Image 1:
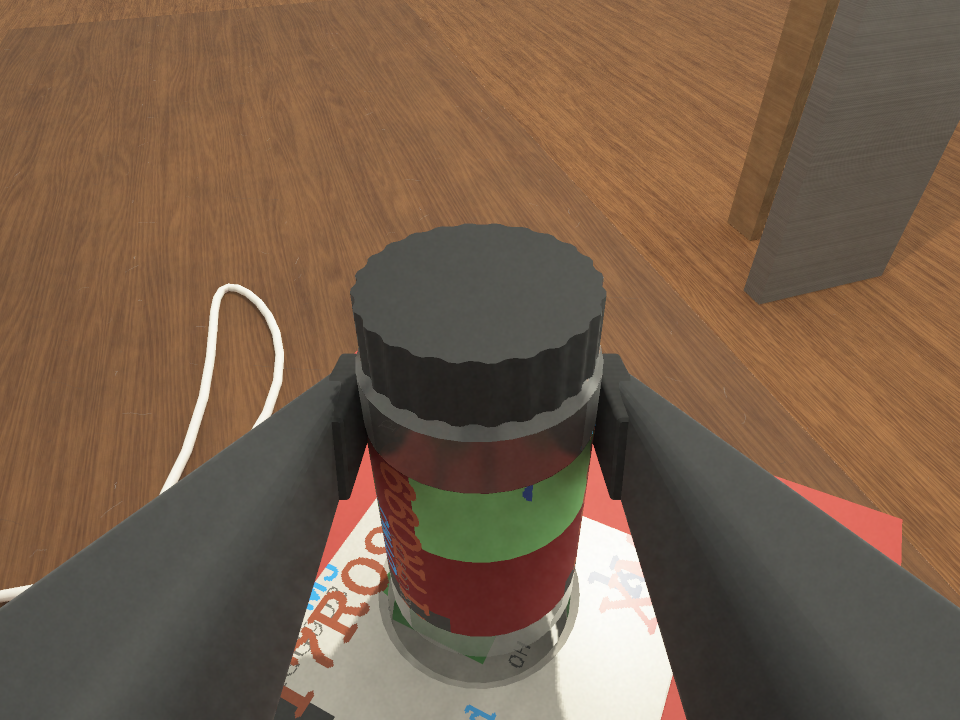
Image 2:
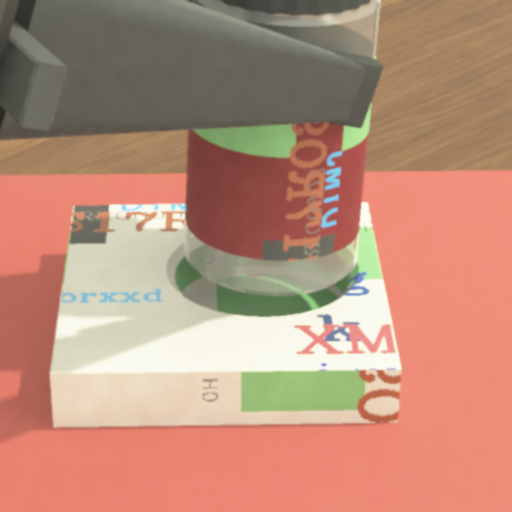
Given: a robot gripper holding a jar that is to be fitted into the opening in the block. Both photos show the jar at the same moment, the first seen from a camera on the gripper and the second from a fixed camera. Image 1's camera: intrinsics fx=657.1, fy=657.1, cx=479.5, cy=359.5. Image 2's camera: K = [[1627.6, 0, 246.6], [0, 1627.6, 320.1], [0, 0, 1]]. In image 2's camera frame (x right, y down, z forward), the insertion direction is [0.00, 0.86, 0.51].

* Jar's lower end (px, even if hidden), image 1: (482, 572)
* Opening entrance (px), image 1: (479, 584)
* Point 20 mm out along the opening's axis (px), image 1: (478, 537)
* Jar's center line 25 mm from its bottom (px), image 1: (481, 505)
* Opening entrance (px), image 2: (262, 267)
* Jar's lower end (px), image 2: (269, 259)
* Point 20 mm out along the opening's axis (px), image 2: (263, 194)
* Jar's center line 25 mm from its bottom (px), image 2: (275, 164)
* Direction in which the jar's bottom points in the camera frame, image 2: [-0.05, 0.87, 0.48]
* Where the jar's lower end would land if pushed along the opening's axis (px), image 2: (269, 267)
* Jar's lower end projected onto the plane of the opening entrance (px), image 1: (482, 578)

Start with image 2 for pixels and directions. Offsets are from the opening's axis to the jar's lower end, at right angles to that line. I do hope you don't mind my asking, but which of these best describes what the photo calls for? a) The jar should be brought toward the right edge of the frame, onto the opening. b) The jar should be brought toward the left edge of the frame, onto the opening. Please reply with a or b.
b

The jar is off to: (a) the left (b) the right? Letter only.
b

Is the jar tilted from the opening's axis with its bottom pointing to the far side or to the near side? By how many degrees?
2.0 degrees to the near side

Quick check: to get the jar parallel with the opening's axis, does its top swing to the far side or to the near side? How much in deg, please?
2.0 degrees to the near side

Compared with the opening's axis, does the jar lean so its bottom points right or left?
Left

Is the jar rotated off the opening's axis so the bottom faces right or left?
Left

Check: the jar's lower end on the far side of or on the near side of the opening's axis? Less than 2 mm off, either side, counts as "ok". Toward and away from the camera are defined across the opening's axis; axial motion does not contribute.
ok

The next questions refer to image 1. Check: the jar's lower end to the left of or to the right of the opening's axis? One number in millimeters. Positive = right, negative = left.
+1
